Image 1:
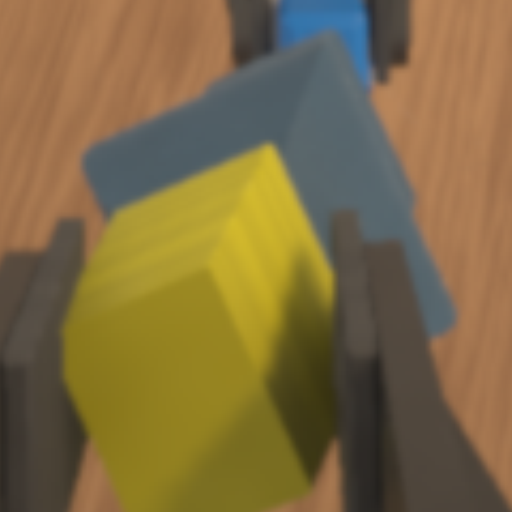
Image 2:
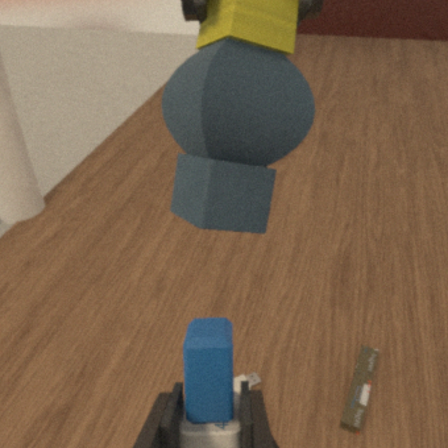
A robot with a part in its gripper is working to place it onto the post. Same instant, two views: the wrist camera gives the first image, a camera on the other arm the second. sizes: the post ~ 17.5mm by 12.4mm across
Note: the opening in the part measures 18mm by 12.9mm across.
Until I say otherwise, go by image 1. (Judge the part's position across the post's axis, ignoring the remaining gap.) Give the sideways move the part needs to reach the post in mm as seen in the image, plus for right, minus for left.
+2.5 mm

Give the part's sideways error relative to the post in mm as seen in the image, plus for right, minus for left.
-2.5 mm

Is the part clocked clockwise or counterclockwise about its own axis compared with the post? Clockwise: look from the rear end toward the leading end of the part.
Counterclockwise

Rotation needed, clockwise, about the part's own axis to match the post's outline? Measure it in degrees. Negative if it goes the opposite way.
25

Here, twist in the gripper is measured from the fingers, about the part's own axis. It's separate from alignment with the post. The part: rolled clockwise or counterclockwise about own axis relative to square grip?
Counterclockwise

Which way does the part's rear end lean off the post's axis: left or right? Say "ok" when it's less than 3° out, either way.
Left

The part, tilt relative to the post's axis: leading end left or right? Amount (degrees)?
Right, 10°
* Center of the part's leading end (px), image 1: (311, 142)
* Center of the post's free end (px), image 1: (324, 79)
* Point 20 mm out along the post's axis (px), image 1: (329, 120)
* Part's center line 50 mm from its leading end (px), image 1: (222, 322)
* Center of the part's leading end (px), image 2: (215, 222)
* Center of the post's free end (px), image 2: (208, 326)
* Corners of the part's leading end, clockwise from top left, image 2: (168, 211), (228, 216), (267, 234), (198, 229)
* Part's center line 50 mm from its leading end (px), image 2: (247, 17)
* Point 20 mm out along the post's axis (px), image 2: (206, 252)
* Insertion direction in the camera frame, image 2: [0.02, 0.99, 0.15]
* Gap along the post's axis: 27.9 mm
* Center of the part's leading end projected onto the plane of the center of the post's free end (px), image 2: (218, 326)
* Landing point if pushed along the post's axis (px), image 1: (306, 81)
